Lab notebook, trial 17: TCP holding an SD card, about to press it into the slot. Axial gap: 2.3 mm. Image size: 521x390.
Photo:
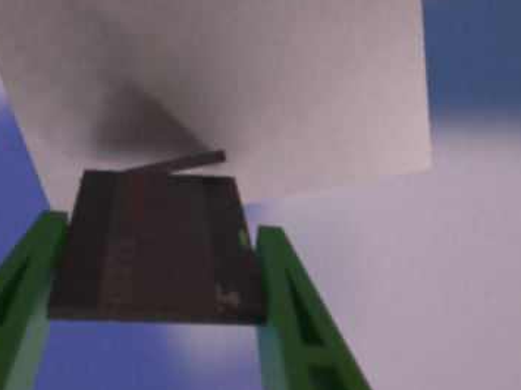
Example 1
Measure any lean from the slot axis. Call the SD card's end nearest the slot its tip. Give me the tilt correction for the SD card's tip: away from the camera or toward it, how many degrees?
Toward the camera, 7°

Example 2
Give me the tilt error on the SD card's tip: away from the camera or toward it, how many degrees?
Away from the camera, 7°
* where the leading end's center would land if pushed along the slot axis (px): (160, 170)
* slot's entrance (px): (152, 170)
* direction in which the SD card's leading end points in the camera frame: [-0.06, -0.30, 0.95]

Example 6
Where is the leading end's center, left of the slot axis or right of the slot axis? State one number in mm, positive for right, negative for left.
1.2

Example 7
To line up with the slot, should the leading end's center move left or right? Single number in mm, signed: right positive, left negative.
-1.2
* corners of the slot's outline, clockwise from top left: (78, 178), (224, 149), (227, 161), (83, 190)

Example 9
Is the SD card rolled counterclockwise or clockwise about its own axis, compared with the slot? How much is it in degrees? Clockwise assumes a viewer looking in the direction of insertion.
clockwise, 17°

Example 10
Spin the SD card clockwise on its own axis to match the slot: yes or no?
no

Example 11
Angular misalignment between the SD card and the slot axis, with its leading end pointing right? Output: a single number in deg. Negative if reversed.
-1
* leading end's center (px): (159, 178)

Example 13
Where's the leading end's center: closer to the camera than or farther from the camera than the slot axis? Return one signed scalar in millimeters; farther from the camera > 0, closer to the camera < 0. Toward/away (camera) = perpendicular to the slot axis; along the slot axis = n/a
-0.1
